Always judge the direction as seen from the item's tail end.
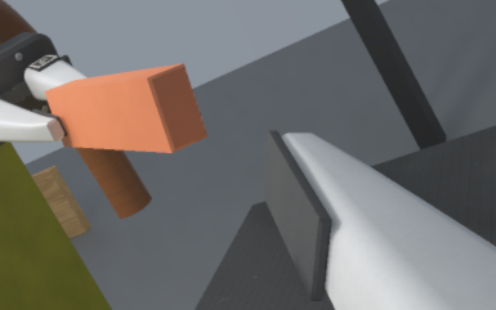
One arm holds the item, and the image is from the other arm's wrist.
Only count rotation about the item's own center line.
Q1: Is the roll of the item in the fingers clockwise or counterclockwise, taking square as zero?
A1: counterclockwise
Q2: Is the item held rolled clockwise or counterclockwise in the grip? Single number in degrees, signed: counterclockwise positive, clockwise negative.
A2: 11
